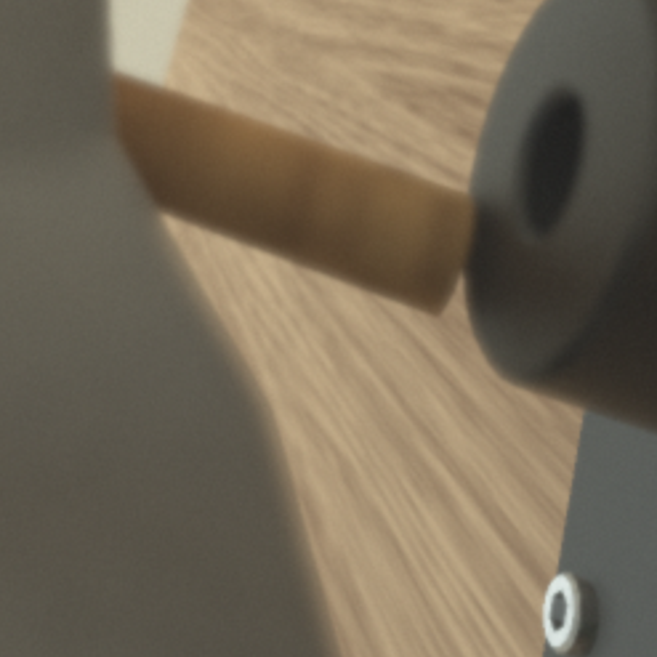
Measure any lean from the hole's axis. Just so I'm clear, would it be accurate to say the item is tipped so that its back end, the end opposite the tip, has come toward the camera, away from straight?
No
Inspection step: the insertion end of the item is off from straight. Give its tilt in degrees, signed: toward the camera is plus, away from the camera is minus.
6°
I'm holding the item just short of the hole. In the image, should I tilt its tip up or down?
Up
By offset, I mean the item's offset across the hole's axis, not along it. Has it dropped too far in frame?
Yes
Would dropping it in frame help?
No
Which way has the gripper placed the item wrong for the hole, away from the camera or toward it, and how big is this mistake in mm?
Away from the camera, 7.6 mm.
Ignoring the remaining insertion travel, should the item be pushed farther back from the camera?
No.
